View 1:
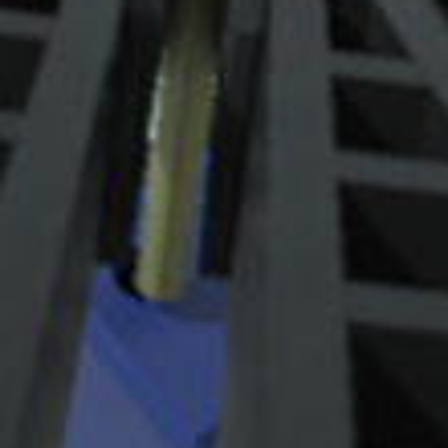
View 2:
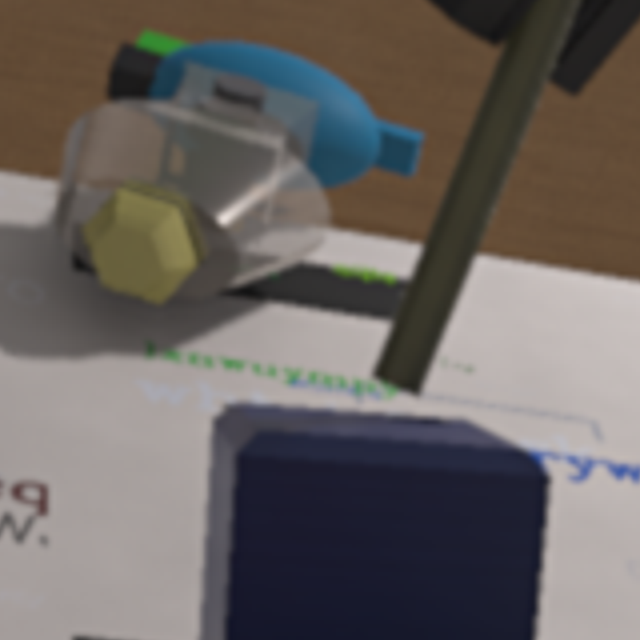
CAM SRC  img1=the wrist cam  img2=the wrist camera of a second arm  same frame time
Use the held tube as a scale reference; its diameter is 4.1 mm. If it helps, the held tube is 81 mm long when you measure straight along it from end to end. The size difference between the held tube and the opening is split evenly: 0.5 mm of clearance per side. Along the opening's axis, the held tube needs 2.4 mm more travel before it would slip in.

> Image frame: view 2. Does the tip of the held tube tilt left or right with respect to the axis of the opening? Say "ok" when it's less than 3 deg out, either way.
Left
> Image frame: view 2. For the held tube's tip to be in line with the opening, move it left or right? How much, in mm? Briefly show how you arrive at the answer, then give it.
Tip at (394, 387), opening at (419, 420)
Gap along the axis ≈ 2.4 mm
Pushed straight in, it lands at (392, 418)
Its miss has a component of 27.3 px left
Scale that way ≈ 12.99 px/mm
Offset = 27.3 / 12.99 = 2.1 mm
Final answer: Right, 2.1 mm
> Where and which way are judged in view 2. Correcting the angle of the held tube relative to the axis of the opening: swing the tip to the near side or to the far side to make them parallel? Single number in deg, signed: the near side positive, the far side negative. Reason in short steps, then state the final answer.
If it were straight, the held tube would be seen about 87° from end-on
It's seen about 88° from end-on
Its tail end leans 88 - 87 = 1° to the far side, so its tip points to the near side
Final answer: -1
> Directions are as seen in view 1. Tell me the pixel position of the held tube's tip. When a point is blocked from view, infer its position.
(161, 281)
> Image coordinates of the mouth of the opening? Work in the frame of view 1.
(140, 272)
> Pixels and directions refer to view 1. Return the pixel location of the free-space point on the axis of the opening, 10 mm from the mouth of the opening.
(172, 221)
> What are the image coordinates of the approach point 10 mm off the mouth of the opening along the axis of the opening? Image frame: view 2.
(430, 288)
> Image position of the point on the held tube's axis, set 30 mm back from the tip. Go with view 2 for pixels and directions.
(545, 12)
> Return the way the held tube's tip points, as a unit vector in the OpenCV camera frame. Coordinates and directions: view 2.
[-0.38, 0.91, 0.16]
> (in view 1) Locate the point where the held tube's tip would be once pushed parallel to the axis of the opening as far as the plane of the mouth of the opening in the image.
(154, 293)
